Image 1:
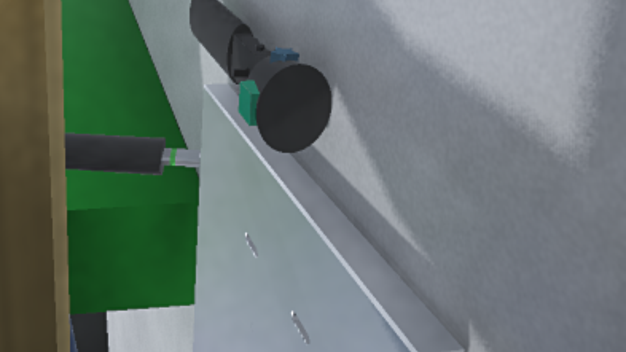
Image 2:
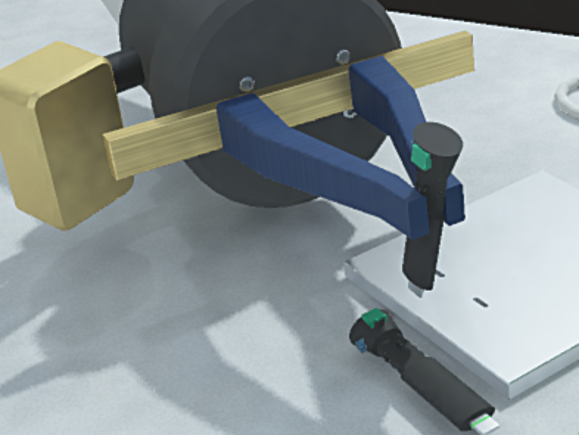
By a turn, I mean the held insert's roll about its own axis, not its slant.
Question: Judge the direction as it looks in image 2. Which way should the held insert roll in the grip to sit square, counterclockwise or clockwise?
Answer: Clockwise
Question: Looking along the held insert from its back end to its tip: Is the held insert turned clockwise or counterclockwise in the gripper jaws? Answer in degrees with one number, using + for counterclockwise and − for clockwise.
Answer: 15
